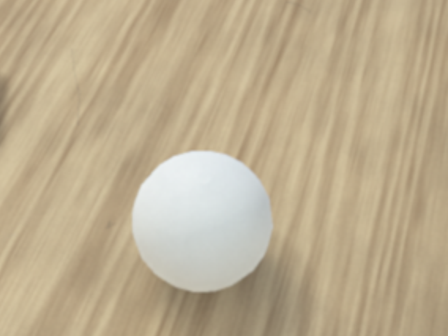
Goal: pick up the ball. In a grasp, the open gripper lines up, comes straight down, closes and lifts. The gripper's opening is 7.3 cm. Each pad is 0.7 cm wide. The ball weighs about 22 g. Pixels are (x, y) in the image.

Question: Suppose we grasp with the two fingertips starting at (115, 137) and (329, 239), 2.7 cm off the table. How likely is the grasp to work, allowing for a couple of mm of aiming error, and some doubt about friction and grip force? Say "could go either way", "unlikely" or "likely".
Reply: could go either way
